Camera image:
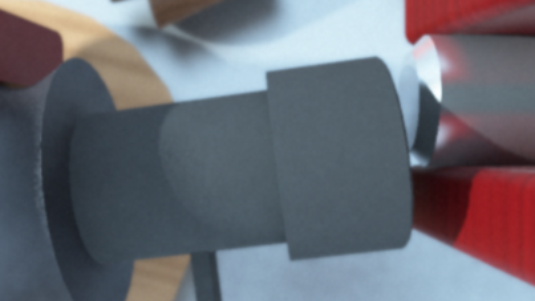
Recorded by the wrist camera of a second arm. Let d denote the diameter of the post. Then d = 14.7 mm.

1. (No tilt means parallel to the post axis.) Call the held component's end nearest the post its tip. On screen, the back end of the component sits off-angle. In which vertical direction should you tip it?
Up
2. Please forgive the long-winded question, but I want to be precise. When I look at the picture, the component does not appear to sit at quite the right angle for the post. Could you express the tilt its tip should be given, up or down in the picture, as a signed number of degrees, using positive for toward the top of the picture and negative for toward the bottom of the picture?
-7.4°
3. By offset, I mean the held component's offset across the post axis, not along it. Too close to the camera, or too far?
Too close.
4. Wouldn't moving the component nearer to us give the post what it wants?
No
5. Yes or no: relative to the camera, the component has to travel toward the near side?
No
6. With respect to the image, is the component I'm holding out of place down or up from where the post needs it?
down
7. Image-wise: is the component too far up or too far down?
Too far down
